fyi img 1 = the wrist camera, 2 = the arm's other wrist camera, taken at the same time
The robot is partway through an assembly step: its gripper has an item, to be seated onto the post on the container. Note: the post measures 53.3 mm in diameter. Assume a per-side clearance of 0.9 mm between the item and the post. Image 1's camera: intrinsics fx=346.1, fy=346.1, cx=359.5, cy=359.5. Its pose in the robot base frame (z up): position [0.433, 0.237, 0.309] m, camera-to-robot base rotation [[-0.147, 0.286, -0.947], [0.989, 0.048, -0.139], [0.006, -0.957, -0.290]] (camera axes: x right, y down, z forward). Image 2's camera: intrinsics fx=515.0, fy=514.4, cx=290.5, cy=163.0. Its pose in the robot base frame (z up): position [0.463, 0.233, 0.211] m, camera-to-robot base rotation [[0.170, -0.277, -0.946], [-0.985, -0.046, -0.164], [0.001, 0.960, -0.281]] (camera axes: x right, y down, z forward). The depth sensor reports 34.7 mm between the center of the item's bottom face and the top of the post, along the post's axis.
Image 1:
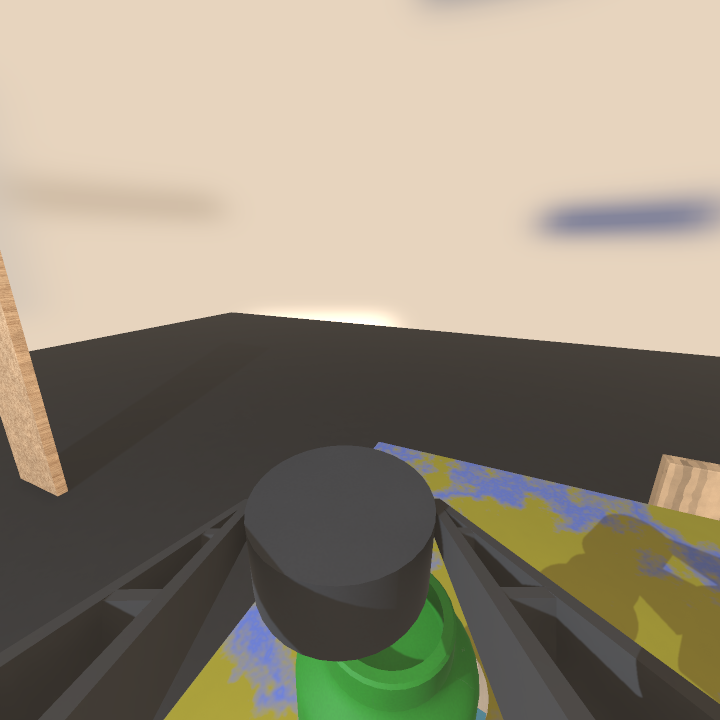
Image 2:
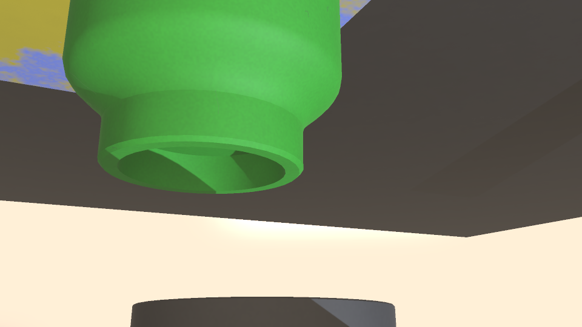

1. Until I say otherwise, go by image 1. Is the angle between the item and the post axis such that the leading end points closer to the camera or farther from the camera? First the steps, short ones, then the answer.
If it were straight, the item would be seen about 43° from end-on
It's seen about 40° from end-on
Its tail end leans 43 - 40 = 3° closer to the camera, so its leading end points farther from the camera
Final answer: Farther
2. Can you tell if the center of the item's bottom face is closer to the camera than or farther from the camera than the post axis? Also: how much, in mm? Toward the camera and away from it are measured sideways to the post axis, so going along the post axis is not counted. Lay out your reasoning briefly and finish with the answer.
Image 1: leading end at x=342, y=563, post at x=387, y=607
Image 2: leading end at x=265, y=306, post at x=203, y=172
Let g be the gap along the axis, d the offset away from image 1's camera, and s the offset to the right in image 1
s ≈ -16.7 mm
In image 1 it looks 10.8 mm out along the axis: 0.61 g + 0.79 d + 0.06 s = 10.8
In image 2 it looks 29.9 mm out along the axis: 0.97 g + 0.26 d + 0.03 s = 29.9
Solving: g = 34.5 mm, d = -11.7 mm
Final answer: Closer, 11.7 mm
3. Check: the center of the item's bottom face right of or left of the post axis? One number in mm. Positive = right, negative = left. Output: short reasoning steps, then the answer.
Leading end at x=342, y=563, post at x=387, y=607
Gap along the axis ≈ 34.7 mm
Pushed straight on, it lands at x=343, y=637
Its miss has a component of 43.8 px left
Scale that way ≈ 2.62 px/mm
Offset = 43.8 / 2.62 = 16.7 mm
Final answer: -16.7
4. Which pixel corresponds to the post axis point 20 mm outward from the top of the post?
x=389, y=568
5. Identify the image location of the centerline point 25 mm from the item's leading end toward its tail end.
x=341, y=503
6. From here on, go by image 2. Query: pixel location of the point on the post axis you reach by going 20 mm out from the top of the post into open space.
x=199, y=247
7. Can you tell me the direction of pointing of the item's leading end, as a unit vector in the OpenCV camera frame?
[0.00, -0.95, 0.33]
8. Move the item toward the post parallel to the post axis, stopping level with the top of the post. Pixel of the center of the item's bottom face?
x=266, y=160
